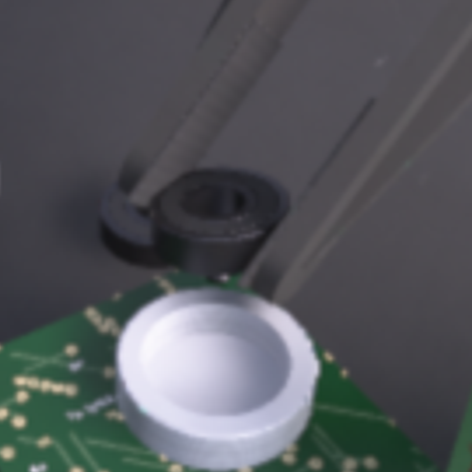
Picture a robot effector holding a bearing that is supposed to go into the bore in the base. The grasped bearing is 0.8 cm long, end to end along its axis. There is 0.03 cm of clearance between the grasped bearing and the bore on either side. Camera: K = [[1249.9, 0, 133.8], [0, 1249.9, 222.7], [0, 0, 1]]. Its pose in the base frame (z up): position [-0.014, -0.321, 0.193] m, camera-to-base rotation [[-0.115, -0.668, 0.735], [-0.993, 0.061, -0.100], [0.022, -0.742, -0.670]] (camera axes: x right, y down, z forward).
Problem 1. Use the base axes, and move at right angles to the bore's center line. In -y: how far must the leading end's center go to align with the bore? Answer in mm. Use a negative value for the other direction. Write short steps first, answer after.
Move right ≈ 1.2 mm, along [-0.23, -0.97, 0.00]
Move away from the camera ≈ -21.3 mm, along [0.97, -0.23, 0.00]
y: 1.2 × -0.97 + -21.3 × -0.23 = 3.7 mm
Final answer: -3.7
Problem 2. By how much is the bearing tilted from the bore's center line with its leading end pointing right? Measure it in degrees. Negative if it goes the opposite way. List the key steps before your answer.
Leading end at (221, 237)
10 mm back along its center line: (218, 189)
If it were straight, that would be at (225, 195)
The difference has a component of 6.6 px left
At about 5.75 px/mm, that's 6.6 / 5.75 = 1.1 mm
Its back end leans asin(1.1 / 10) = 6° that way, so its leading end points right
Final answer: 6
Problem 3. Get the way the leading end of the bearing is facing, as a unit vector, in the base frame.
[-0.19, -0.07, -0.98]
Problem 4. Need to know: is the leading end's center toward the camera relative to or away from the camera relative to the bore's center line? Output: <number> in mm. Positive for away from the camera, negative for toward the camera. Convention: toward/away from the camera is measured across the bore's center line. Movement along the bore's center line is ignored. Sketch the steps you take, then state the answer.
Leading end at (221, 237), bore at (216, 357)
Gap along the axis ≈ 8.4 mm
Pushed straight in, it lands at (217, 270)
Its miss has a component of 86.5 px away from the camera
Scale that way ≈ 4.06 px/mm
Offset = 86.5 / 4.06 = 21.3 mm
Final answer: 21.3
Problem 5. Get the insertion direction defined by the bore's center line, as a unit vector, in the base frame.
[0.00, 0.00, -1.00]
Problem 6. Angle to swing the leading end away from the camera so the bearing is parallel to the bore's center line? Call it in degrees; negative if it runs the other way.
10
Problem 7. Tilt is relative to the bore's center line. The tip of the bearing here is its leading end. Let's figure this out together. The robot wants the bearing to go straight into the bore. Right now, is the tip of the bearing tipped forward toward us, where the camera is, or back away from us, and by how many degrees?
Forward toward us, 10 degrees.
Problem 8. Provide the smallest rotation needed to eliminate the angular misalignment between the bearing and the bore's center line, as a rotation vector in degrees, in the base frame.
[4, -11, 0]
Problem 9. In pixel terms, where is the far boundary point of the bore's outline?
(221, 304)
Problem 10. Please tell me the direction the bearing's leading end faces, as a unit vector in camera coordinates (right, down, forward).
[0.07, 0.85, 0.53]
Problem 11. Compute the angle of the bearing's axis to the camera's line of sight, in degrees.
57
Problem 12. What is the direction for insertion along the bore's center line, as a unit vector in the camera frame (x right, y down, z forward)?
[-0.02, 0.74, 0.67]
